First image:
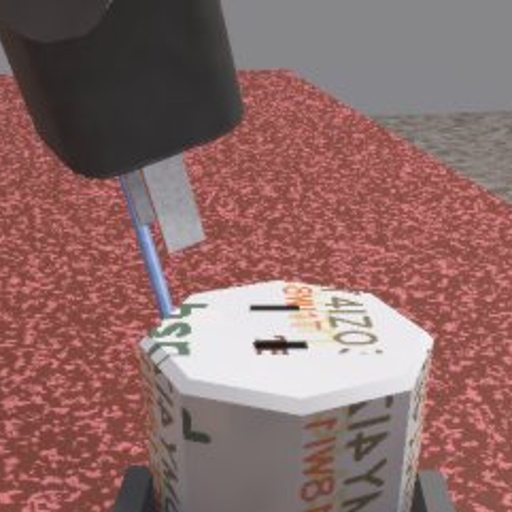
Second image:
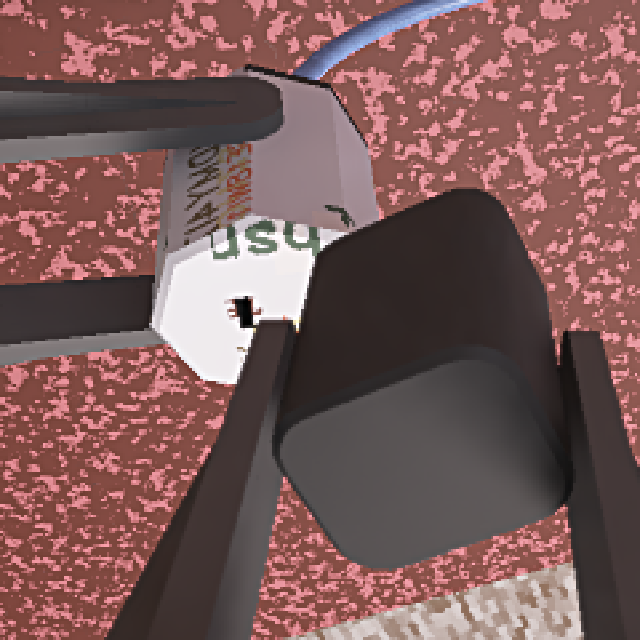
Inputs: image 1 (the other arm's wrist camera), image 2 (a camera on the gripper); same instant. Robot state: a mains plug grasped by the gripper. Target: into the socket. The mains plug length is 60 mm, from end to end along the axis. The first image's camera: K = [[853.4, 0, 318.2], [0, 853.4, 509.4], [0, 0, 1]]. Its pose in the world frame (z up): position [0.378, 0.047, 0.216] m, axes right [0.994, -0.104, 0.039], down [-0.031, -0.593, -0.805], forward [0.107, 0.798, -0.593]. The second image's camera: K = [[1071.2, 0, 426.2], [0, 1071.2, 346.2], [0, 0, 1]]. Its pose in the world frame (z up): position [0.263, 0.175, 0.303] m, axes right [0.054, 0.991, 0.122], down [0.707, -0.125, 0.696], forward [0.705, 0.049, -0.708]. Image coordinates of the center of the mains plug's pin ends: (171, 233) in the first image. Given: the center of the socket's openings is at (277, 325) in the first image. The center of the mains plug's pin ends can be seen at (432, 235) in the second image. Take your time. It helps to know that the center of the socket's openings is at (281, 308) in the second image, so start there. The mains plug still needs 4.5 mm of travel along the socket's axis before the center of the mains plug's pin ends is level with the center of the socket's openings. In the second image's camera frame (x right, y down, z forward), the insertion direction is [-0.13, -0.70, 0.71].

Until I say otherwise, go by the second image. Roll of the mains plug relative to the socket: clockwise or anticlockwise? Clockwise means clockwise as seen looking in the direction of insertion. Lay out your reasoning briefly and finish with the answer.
Across its tip, its midline runs from (392, 252) to (472, 218)
Matched to the socket, that would run from (388, 238) to (476, 233)
So it's rolled about 22° anticlockwise
Final answer: Anticlockwise
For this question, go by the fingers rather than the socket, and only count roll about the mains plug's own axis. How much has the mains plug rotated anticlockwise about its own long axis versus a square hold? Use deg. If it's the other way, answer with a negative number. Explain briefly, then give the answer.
Across its tip, its midline runs from (392, 252) to (472, 218)
Square in the fingers, that would run from (387, 234) to (476, 237)
So it's rolled about 28° anticlockwise
Final answer: 28
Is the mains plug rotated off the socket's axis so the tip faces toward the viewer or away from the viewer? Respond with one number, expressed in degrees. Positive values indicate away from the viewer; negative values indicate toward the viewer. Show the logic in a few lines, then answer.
If it were straight, the mains plug would be seen about 39° from end-on
It's seen about 26° from end-on
Its tail end leans 39 - 26 = 13° toward the viewer, so its tip points away from the viewer
Final answer: 13
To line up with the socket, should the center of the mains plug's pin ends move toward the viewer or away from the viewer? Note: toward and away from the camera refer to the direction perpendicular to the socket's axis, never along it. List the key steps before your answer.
The second image: tip at (432, 235), socket at (281, 308)
The first image: tip at (171, 233), socket at (277, 325)
Let g be the gap along the axis, d the offset away from the second image's camera, and s the offset to the right in the second image
s ≈ 26.1 mm
In the second image it looks -10.6 mm out along the axis: 0.67 g + 0.74 d - 0.08 s = -10.6
In the first image it looks -17.2 mm across the axis (right is positive): 1.0 d - 0.06 s = -17.2
Solving: g = 4.6 mm, d = -15.6 mm
Final answer: Away
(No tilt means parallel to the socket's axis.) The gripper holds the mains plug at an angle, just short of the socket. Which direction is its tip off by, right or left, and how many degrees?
Right, 8 degrees
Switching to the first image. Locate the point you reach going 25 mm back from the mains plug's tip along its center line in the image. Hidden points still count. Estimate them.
(121, 69)
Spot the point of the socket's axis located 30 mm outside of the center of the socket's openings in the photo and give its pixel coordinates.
(279, 95)
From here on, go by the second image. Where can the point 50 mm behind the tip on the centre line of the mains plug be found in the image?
(425, 421)
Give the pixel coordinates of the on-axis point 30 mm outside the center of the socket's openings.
(287, 440)
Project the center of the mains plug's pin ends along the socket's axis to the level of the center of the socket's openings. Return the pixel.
(428, 218)
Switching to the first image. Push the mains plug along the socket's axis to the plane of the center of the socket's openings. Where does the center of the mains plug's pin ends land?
(173, 260)
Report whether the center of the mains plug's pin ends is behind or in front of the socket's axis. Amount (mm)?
Behind, 26.2 mm
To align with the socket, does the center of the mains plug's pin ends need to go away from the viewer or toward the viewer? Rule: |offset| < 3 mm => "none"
Toward
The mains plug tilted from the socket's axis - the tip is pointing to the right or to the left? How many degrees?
Right, 13 degrees
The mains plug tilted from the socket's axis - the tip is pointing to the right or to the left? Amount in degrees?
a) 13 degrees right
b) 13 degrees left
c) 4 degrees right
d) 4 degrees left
a
